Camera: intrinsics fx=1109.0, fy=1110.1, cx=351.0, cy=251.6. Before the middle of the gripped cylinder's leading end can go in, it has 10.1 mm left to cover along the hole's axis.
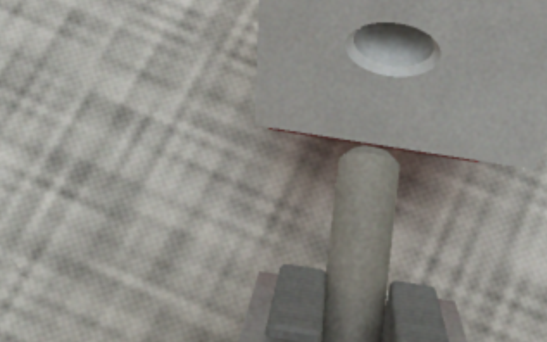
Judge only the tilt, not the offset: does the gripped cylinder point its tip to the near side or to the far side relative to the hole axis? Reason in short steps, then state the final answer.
Tip at (370, 153)
20 mm back along its center line: (355, 288)
If it were straight, that would be at (352, 282)
The difference has a component of 7.9 px to the far side
At about 2.59 px/mm, that's 7.9 / 2.59 = 3.1 mm
Its rear end leans asin(3.1 / 20) = 9° that way, so its tip points to the near side
So: Near side
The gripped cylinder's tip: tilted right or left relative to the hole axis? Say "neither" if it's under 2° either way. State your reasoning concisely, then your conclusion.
Tip at (370, 153)
20 mm back along its center line: (355, 288)
If it were straight, that would be at (352, 282)
The difference has a component of 3.5 px right
At about 7.25 px/mm, that's 3.5 / 7.25 = 0.5 mm
Its rear end leans asin(0.5 / 20) = 1° that way, so its tip points left
So: neither
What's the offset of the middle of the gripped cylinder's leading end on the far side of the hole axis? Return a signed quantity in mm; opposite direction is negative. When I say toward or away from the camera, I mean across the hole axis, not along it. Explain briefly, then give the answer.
Tip at (370, 153), hole at (392, 50)
Gap along the axis ≈ 10.1 mm
Pushed straight in, it lands at (378, 92)
Its miss has a component of 43.4 px to the far side
Scale that way ≈ 3.77 px/mm
Offset = 43.4 / 3.77 = 11.5 mm
So: 11.5
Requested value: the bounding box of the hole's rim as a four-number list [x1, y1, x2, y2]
[352, 27, 433, 72]
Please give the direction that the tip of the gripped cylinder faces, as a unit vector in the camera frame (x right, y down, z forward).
[0.11, -0.97, 0.24]
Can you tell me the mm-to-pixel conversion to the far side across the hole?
4.0
